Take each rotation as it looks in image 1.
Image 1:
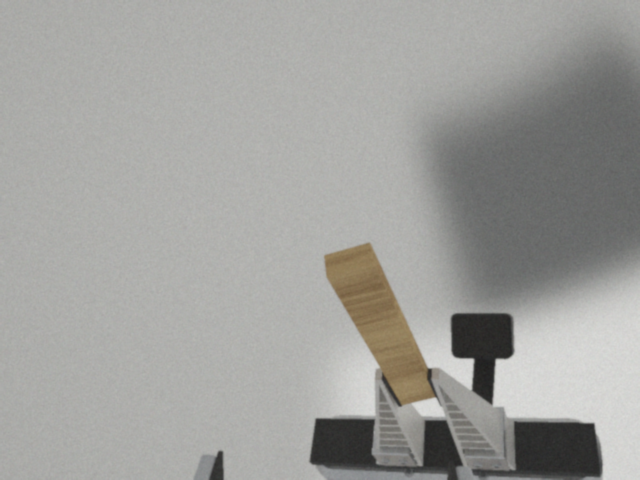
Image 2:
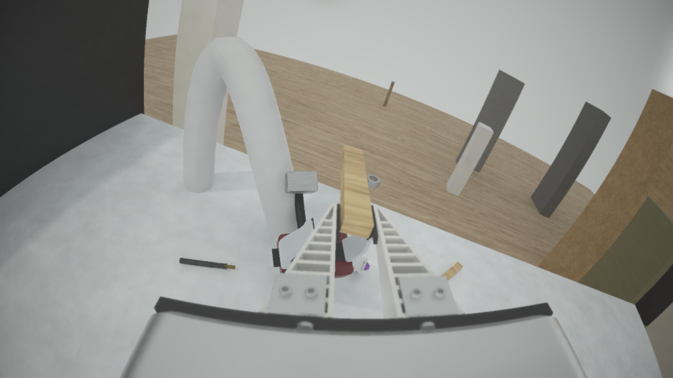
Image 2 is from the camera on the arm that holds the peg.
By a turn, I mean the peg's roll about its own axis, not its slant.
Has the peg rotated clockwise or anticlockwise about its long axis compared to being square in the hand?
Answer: anticlockwise
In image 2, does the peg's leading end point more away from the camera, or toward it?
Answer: away
